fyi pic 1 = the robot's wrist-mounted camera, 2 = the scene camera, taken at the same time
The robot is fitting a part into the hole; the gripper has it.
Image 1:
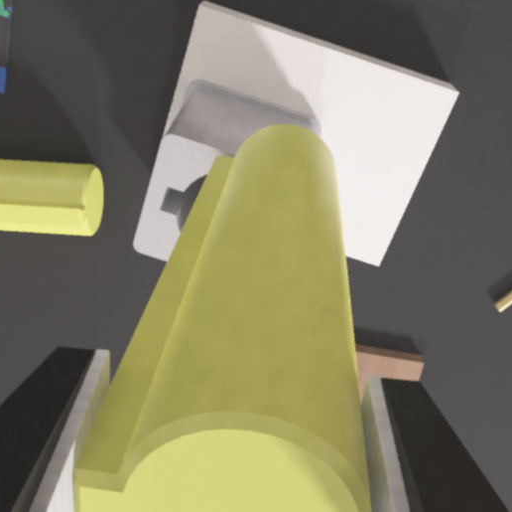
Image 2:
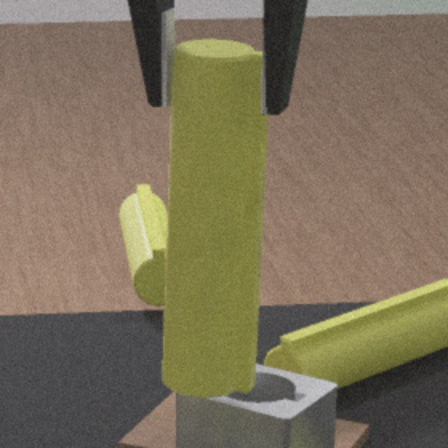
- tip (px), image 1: [284, 174]
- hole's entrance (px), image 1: [225, 218]
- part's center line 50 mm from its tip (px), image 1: [273, 254]
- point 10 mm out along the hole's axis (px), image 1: [221, 232]
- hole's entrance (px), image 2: [256, 387]
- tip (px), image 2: [201, 382]
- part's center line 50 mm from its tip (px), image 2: [207, 245]
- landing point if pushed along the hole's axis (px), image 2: [201, 398]
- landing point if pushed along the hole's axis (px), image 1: [284, 167]
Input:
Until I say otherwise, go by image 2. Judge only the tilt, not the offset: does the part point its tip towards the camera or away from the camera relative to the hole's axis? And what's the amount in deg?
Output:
away, 1°
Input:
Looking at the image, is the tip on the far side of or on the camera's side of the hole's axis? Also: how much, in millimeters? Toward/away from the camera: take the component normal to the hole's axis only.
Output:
camera's side, 11.4 mm
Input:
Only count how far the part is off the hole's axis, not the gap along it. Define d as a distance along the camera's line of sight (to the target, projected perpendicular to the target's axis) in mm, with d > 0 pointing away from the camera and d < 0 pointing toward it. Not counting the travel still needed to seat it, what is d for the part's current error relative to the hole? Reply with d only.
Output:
-11.4
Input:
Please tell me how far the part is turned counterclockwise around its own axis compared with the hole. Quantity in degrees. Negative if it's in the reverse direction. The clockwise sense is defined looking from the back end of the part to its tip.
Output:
13
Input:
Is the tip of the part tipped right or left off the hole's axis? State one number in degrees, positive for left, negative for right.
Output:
2
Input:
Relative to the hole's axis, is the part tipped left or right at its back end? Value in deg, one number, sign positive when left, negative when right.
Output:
-2
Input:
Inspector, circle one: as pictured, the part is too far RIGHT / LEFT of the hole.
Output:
Left
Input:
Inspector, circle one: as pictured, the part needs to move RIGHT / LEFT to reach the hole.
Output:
Right
